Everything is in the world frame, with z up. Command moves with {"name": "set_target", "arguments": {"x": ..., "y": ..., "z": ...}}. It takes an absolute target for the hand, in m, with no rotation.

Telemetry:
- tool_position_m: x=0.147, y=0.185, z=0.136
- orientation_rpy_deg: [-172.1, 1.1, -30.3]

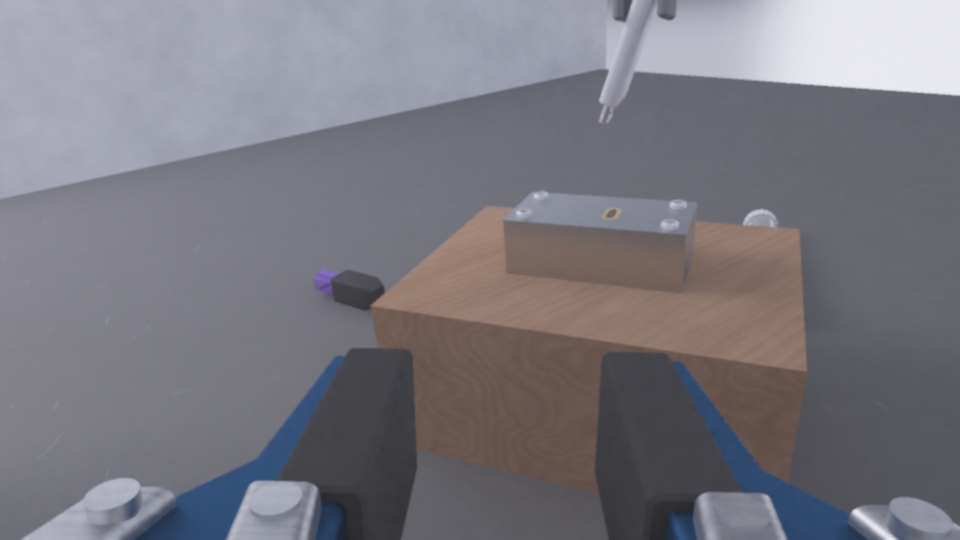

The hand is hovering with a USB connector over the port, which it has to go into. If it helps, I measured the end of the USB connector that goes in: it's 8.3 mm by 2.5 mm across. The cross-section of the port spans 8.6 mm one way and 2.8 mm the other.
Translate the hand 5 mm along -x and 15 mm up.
{"name": "set_target", "arguments": {"x": 0.142, "y": 0.185, "z": 0.151}}

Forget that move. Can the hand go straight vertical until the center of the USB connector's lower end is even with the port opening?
{"name": "set_target", "arguments": {"x": 0.147, "y": 0.185, "z": 0.106}}
